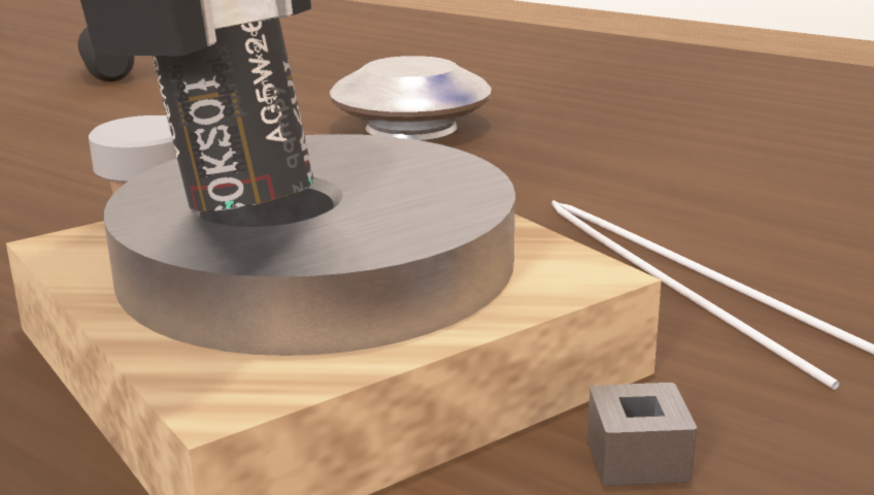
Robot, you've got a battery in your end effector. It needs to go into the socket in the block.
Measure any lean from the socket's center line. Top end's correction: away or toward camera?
toward

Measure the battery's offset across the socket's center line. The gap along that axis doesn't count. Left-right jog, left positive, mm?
-2.8 mm

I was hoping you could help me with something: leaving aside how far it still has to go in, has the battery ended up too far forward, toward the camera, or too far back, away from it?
forward

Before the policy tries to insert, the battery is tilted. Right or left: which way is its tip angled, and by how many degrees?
Right, 8 degrees

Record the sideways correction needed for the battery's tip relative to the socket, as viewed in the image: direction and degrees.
Left, 8°
